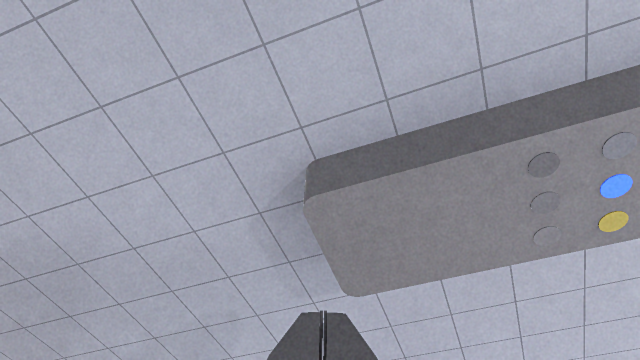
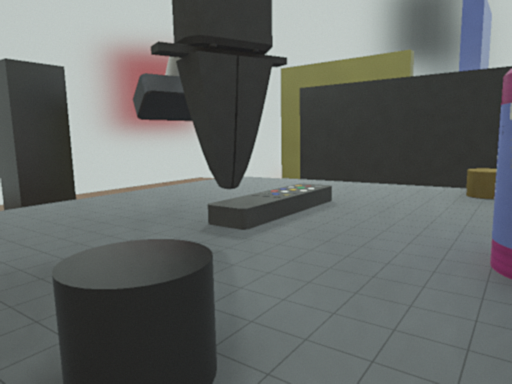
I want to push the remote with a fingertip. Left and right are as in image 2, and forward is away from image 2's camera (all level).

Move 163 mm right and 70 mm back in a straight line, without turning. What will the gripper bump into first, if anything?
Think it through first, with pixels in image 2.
Path of the gripper's tip: (228, 188) to (499, 199)
Height above the table: 32 mm to 32 mm
After 165 mm, a finger hits the bottle at (509, 79).
Answer: The bottle
